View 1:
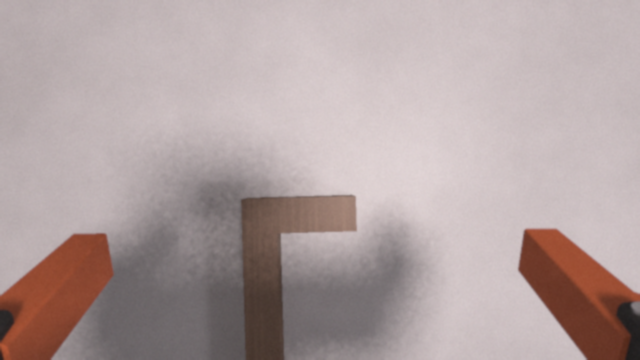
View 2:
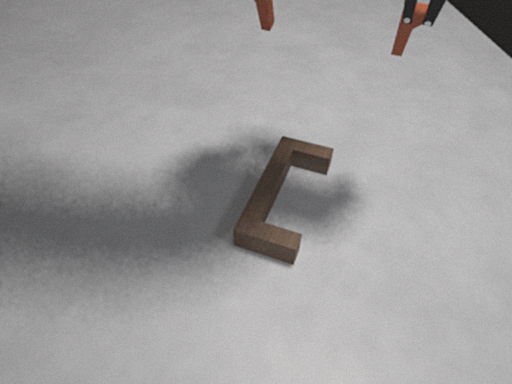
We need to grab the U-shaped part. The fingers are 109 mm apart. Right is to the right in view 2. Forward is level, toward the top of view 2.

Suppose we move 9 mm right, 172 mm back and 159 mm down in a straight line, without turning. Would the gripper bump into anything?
Yes.
